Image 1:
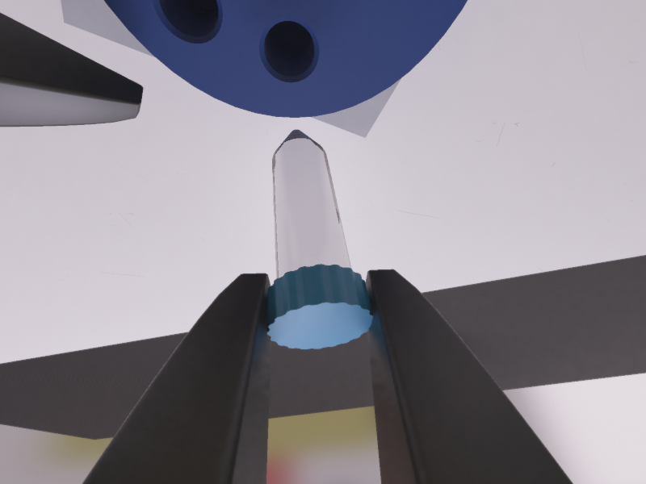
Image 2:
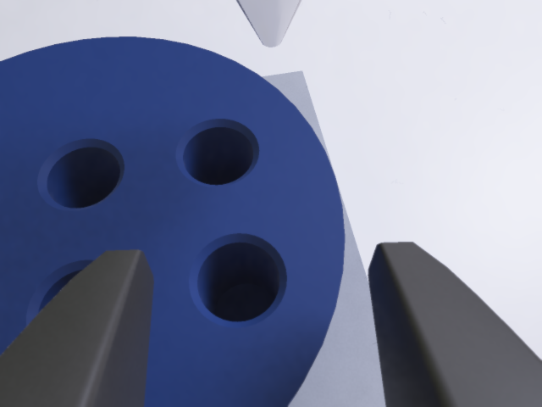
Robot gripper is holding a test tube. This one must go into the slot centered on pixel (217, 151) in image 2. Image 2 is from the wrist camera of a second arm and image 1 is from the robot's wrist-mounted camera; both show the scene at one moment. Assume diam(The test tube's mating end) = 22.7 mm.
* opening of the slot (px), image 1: (289, 52)
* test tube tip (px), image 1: (296, 135)
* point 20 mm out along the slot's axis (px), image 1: (289, 70)
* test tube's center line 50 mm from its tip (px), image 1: (306, 214)
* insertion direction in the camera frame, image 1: [-0.06, -0.77, 0.63]
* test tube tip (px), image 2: (271, 40)
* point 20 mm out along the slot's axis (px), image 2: (209, 110)
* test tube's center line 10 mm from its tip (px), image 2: (270, 7)
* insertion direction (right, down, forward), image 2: [0.01, 0.47, 0.88]
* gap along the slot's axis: 32.0 mm
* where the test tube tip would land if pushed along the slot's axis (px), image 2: (271, 117)
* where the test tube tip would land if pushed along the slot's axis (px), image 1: (295, 100)

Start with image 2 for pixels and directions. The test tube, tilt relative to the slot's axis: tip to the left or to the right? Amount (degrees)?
right, 1.6°

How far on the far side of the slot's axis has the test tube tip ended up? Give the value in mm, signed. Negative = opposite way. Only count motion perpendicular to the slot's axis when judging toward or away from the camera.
12.3

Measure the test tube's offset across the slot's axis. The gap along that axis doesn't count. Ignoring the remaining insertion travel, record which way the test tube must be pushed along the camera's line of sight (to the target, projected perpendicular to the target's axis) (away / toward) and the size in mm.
Toward, 12.3 mm

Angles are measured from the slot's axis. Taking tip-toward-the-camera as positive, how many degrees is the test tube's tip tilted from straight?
3.2 degrees

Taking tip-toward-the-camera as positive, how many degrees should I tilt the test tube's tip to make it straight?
-3.2 degrees

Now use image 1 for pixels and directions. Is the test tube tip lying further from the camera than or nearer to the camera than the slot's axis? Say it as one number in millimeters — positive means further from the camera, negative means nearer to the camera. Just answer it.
22.5

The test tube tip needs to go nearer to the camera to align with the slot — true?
yes
